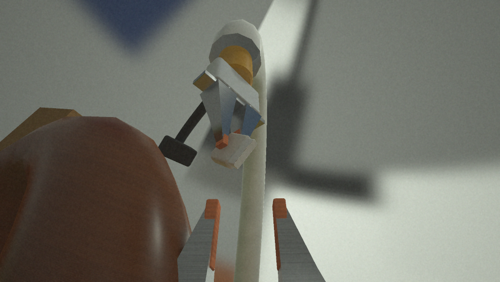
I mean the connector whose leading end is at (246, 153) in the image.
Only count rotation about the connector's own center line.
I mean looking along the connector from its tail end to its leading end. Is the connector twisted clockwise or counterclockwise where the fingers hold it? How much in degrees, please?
Counterclockwise, 16°
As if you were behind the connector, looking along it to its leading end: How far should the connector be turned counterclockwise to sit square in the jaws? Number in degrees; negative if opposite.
-16
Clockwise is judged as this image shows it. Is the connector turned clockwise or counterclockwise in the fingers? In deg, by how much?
Clockwise, 16°
